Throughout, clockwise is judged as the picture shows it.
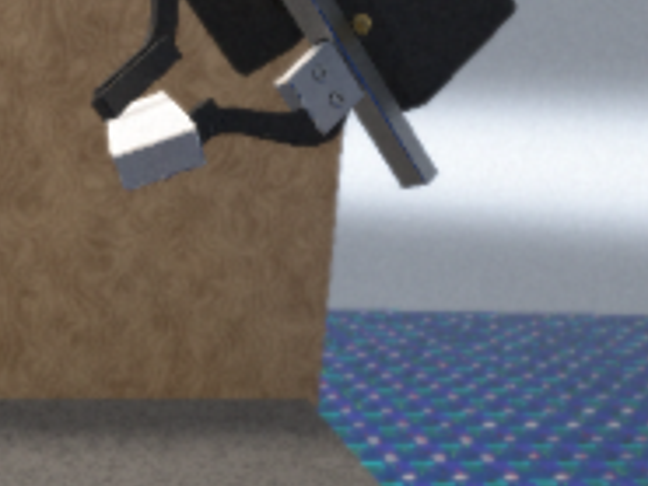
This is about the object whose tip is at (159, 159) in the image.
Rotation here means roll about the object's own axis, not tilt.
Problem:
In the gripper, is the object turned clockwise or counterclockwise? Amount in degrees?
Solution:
20 degrees clockwise
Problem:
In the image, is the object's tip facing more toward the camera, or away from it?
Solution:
Toward
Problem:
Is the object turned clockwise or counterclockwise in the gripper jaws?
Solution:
Clockwise
